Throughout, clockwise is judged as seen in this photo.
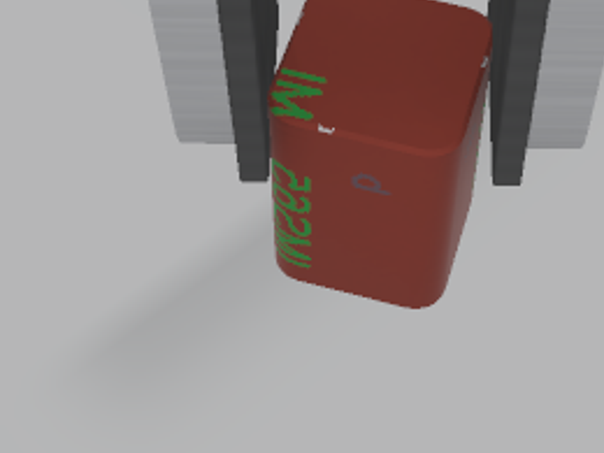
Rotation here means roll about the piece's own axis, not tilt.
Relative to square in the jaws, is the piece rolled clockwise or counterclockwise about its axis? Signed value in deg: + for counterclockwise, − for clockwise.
-15
